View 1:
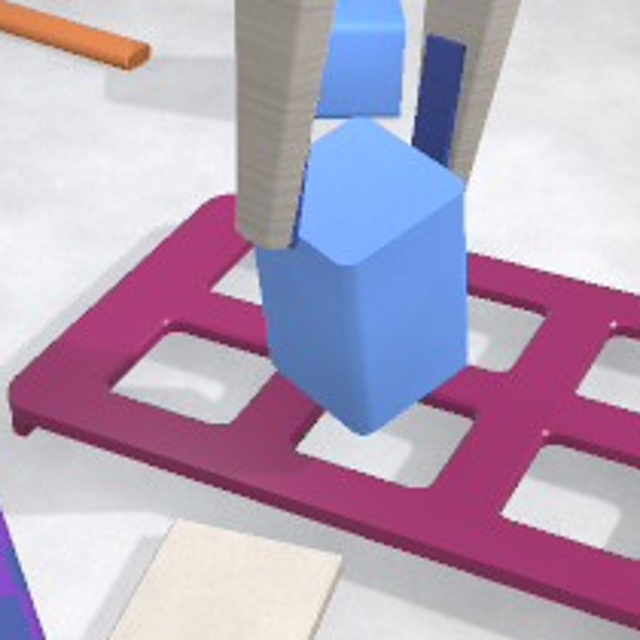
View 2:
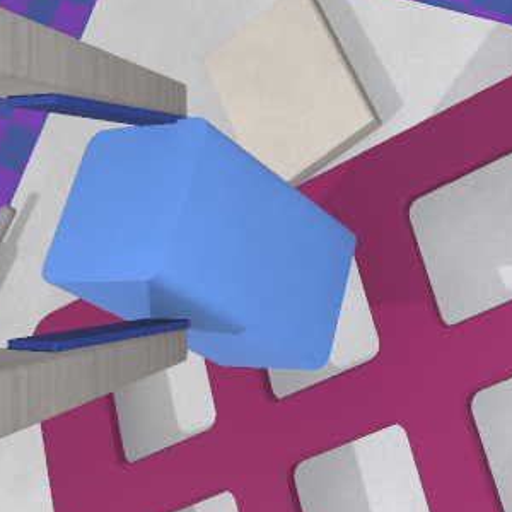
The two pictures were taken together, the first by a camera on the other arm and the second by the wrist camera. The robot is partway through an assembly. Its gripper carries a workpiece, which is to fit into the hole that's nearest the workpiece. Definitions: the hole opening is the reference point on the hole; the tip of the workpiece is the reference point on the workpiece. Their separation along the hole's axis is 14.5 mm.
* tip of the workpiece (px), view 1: x=368, y=358
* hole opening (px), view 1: x=385, y=426
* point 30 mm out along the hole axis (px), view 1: x=393, y=297
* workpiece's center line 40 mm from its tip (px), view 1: x=355, y=205
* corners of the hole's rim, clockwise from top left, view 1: x=349, y=368, x=481, y=407, x=425, y=489, x=287, y=445
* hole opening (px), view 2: x=305, y=315
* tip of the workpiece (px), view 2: x=284, y=298
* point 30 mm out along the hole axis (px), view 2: x=219, y=294
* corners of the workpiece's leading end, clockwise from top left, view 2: x=248, y=235, x=359, y=229, x=326, y=370, x=211, y=365
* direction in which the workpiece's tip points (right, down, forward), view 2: [0.50, 0.42, 0.76]
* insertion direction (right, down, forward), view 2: [0.44, 0.21, 0.87]
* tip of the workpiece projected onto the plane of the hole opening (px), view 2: x=322, y=308
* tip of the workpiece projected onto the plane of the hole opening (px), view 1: x=365, y=419

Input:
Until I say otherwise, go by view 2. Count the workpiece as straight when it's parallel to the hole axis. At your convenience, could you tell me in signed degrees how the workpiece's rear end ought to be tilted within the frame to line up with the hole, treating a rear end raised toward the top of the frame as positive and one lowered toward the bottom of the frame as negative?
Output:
-11.7°

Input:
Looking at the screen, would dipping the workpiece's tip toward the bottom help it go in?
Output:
No

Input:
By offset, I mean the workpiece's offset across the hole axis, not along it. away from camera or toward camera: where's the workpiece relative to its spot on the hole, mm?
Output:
toward camera, 4 mm

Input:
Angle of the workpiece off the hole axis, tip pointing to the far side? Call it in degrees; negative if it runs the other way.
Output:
-8.2

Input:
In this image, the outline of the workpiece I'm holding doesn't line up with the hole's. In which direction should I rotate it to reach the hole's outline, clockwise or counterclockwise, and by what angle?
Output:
Counterclockwise, 23.9°.

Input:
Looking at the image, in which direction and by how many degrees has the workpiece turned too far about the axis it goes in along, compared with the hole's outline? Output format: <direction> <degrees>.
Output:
clockwise 23.9

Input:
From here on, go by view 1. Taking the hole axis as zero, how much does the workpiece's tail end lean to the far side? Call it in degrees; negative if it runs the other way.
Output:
-13.3

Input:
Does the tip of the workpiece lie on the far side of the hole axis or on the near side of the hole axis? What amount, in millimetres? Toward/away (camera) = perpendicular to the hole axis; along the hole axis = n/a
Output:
far side, 2 mm
